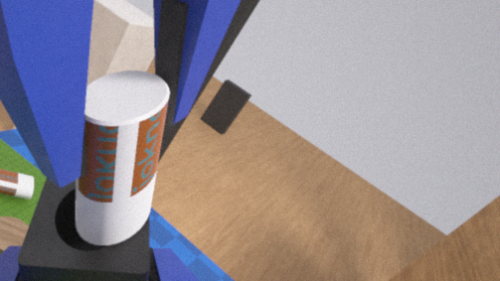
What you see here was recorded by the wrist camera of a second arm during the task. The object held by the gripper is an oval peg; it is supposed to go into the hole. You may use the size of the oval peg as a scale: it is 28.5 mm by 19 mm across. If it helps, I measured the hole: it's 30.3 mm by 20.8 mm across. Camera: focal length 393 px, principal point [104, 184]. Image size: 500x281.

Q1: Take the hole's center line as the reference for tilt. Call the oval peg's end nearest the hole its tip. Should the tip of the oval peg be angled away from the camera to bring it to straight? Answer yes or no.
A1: no

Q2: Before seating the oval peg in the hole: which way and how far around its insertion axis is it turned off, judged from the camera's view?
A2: clockwise 23°

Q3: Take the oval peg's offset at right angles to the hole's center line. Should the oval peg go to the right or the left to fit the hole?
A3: It should go to the left.

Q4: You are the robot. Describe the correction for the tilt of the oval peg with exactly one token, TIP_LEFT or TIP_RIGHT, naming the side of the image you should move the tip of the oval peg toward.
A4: TIP_RIGHT

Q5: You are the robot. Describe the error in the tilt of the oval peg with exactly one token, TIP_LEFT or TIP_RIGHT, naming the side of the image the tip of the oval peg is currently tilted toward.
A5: TIP_LEFT

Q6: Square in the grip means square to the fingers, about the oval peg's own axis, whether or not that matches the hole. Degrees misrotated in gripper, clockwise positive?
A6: -19°

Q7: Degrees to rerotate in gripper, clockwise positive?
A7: +19°

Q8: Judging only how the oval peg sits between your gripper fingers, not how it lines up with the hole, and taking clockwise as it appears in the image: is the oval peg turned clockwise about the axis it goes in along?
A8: No
